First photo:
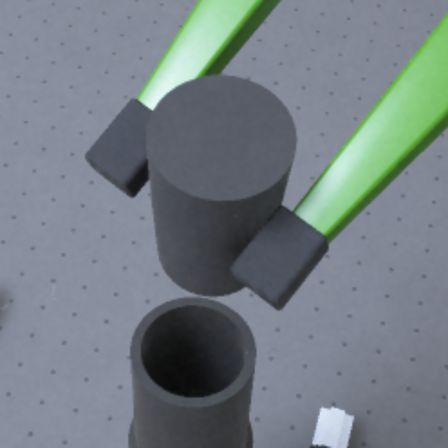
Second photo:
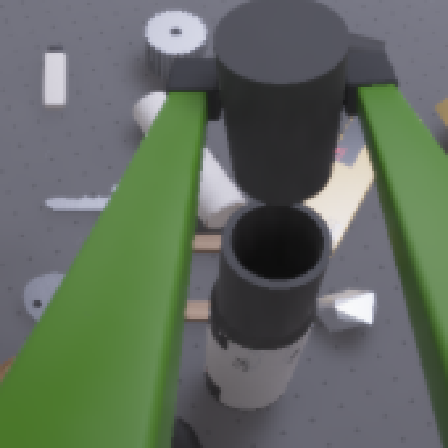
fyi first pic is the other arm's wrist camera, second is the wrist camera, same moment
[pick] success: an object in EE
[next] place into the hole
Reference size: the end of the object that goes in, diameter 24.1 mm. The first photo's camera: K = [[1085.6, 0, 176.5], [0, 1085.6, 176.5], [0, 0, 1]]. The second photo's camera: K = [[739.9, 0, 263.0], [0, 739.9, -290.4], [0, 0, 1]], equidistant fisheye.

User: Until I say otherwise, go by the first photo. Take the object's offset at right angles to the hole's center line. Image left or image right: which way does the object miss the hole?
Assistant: Image right
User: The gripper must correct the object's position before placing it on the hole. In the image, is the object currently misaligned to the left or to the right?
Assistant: To the right
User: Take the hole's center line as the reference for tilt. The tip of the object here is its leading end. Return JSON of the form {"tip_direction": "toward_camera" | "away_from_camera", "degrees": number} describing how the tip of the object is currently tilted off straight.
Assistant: {"tip_direction": "away_from_camera", "degrees": 7.9}
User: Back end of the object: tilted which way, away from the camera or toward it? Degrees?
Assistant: Toward the camera, 7.9°
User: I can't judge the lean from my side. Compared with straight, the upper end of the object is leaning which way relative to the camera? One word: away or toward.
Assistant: toward
